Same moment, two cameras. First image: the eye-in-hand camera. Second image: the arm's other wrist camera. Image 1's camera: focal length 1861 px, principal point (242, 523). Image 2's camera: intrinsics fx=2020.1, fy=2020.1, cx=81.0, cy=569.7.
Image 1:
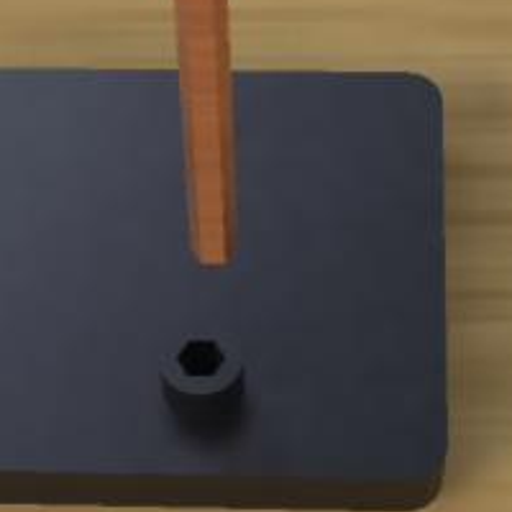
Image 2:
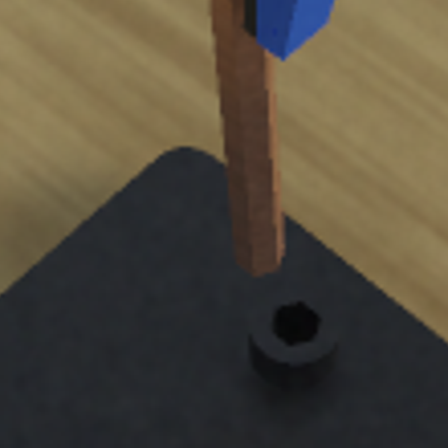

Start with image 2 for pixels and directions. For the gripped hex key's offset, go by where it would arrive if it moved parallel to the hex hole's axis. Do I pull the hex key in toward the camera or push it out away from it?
Push it out away from the camera, 1.5 mm.

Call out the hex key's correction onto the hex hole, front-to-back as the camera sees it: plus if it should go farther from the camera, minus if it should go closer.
+1.5 mm

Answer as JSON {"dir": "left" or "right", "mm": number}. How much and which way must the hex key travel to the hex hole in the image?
{"dir": "right", "mm": 3.9}

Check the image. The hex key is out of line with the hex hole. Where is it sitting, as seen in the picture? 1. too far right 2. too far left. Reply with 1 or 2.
2

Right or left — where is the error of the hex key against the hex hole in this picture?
Left

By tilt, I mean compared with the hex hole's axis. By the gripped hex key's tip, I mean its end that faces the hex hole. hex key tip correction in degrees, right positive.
-3.0

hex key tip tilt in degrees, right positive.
3.0

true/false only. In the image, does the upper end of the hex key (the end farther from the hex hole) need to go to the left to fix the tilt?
false

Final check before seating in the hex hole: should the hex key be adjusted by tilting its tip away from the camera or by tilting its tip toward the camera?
It should be adjusted by tilting its tip 3.2° toward the camera.

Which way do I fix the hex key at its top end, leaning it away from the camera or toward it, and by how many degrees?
Away from the camera, 3.2°
